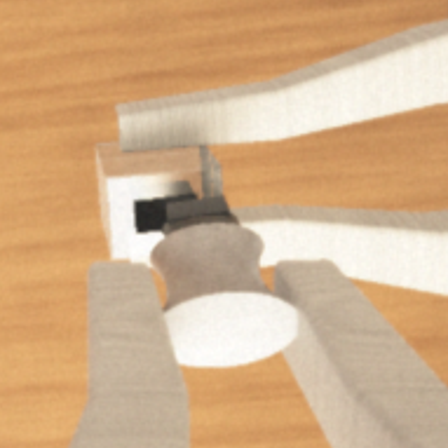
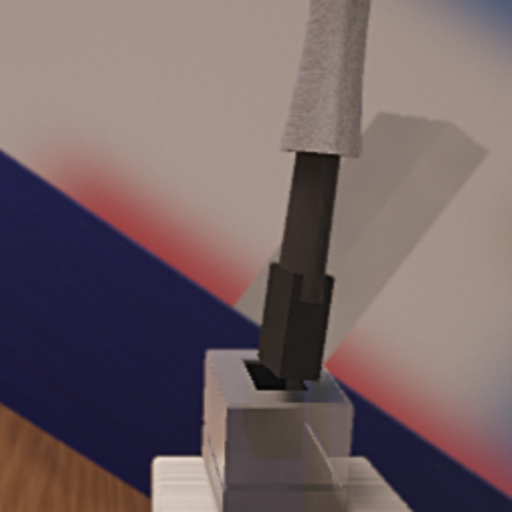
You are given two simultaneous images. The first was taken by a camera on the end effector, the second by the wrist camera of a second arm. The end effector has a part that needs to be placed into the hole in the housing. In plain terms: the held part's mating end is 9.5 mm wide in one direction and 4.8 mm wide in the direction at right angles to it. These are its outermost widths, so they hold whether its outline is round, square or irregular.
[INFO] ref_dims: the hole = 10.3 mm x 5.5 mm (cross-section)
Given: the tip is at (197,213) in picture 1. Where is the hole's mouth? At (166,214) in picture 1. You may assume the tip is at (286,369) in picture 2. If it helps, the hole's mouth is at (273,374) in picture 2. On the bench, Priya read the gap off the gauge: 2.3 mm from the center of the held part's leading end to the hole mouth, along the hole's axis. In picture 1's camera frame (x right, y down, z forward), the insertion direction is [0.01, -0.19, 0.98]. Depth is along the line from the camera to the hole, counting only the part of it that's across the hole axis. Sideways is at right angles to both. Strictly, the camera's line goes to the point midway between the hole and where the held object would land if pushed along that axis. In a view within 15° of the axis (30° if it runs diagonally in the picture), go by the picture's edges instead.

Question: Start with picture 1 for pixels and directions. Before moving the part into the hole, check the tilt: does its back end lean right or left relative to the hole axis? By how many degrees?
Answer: left, 3.7 degrees

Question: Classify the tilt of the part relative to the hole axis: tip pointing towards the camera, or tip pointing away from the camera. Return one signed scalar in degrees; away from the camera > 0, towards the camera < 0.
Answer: 8.0

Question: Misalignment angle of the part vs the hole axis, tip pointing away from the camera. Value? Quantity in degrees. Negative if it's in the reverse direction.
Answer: 8.0

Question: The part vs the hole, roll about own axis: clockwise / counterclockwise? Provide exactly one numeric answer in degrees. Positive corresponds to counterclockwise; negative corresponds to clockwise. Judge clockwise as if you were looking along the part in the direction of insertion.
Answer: 4.6

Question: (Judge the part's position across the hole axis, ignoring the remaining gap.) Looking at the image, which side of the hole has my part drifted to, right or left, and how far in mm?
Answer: Right, 5 mm

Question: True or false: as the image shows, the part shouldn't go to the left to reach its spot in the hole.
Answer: False

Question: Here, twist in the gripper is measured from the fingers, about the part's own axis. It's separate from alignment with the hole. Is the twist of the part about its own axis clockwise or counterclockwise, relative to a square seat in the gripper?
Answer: counterclockwise
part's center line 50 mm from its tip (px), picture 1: (218,304)
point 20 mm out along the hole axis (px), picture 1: (185,256)
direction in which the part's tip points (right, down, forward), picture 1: [0.13, -0.10, 0.99]
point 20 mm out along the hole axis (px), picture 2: (282,215)
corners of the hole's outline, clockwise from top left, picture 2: (245,360), (287,360), (305,389), (259,389)
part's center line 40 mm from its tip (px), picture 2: (336,23)
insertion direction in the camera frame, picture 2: [0.00, 0.97, 0.26]
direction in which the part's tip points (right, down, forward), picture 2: [-0.11, 0.98, 0.15]
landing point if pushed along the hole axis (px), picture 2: (285,388)
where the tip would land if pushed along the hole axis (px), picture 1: (195,208)

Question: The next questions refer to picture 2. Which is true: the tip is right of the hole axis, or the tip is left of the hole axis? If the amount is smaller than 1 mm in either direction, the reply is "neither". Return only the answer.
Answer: right

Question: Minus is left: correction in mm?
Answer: -2 mm
